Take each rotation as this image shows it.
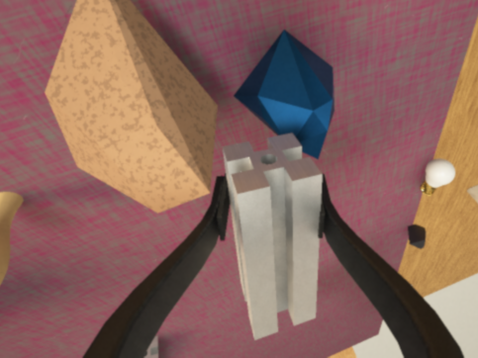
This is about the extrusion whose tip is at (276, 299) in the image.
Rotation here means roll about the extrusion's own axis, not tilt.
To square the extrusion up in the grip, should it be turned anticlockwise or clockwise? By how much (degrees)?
16 degrees clockwise
